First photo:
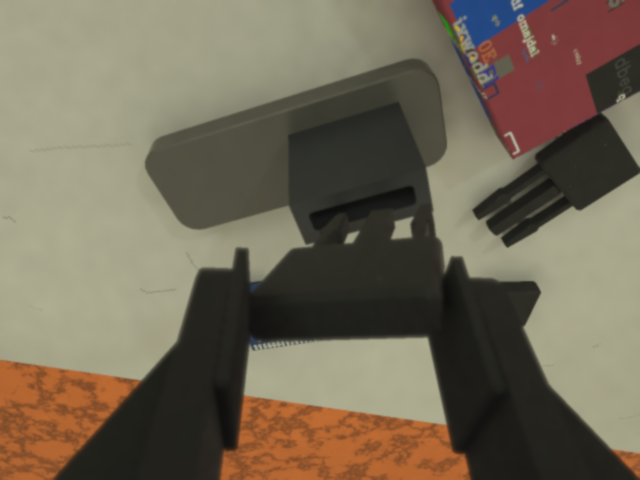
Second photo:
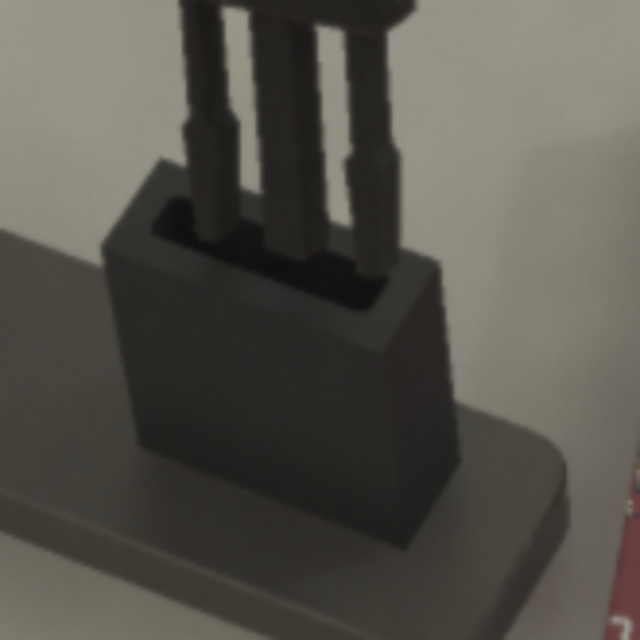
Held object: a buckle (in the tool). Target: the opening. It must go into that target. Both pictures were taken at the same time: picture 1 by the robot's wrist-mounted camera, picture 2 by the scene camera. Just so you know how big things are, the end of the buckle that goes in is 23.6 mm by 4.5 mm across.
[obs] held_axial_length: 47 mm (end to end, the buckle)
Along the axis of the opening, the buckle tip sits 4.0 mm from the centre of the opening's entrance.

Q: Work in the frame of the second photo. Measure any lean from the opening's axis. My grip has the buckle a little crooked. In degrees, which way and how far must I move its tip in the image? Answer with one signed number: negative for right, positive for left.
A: -4°
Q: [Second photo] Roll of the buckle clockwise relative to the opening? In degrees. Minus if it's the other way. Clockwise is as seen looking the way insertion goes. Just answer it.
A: 4
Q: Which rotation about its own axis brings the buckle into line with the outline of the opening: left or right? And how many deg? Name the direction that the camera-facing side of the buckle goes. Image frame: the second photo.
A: Right, 4°
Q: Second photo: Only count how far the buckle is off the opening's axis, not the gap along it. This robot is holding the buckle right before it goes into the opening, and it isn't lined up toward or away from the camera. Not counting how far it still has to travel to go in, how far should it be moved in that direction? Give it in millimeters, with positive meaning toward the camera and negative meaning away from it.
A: -3 mm
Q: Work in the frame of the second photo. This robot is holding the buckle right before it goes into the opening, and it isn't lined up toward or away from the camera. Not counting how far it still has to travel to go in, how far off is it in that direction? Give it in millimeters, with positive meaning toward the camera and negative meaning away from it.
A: +3 mm
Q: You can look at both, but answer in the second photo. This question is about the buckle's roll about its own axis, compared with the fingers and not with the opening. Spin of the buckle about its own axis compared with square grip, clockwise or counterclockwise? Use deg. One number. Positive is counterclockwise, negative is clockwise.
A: 14
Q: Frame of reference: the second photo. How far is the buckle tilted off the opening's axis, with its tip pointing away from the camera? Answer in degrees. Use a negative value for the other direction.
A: -27
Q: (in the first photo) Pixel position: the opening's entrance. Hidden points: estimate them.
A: x=362, y=208
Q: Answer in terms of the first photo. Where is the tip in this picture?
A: x=383, y=218
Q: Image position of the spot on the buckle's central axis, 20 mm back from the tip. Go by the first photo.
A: x=368, y=249
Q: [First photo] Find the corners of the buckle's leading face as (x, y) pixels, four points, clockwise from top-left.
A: x=337, y=213, x=430, y=203, x=433, y=223, x=340, y=232
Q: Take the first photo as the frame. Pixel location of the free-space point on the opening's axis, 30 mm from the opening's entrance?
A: x=382, y=306
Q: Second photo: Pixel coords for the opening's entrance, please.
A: x=269, y=253
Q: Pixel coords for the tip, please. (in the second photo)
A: x=298, y=249
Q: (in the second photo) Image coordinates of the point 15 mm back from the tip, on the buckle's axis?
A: x=288, y=106
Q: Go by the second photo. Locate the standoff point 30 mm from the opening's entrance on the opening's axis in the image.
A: x=239, y=52
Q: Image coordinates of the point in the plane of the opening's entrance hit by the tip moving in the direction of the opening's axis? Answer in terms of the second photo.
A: x=301, y=275
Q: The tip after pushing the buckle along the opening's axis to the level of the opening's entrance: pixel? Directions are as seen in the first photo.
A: x=381, y=207
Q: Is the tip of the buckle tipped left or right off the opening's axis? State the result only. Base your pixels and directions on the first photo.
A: Right
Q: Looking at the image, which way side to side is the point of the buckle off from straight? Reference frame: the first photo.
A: Right
